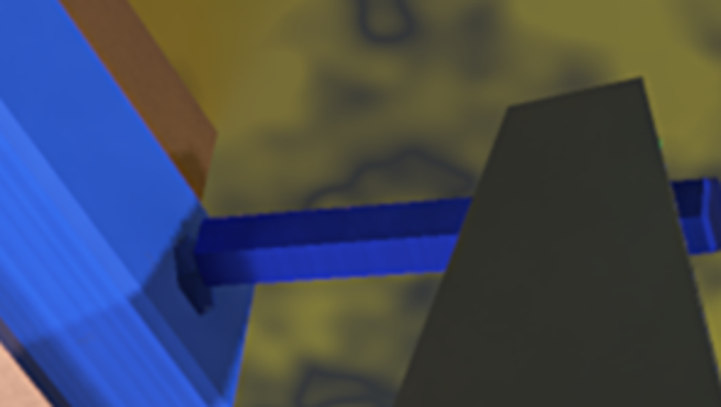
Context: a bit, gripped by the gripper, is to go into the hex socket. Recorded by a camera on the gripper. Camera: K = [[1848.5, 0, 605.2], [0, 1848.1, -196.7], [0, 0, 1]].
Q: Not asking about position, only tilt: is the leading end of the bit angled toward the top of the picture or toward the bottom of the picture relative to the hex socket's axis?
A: up

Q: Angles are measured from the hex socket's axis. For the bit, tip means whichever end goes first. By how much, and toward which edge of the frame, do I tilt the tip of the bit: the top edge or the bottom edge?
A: 14.3° toward the bottom edge
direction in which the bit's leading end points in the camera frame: [-0.94, 0.14, 0.32]
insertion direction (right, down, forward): [-0.91, 0.37, 0.16]

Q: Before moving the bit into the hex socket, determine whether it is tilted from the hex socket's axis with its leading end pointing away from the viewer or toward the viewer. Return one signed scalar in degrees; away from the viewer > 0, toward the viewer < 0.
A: 8.1
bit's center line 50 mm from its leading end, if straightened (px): (697, 65)
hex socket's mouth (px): (195, 275)

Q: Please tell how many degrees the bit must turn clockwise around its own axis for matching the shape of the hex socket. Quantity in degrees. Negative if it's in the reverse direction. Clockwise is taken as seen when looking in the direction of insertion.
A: -11.5

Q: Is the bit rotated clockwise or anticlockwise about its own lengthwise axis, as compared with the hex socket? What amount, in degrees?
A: clockwise, 11.5°
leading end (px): (210, 251)

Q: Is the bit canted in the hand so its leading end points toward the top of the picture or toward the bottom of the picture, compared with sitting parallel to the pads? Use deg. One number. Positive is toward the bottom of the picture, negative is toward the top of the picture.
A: 0.0
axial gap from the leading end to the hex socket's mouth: 2.1 mm
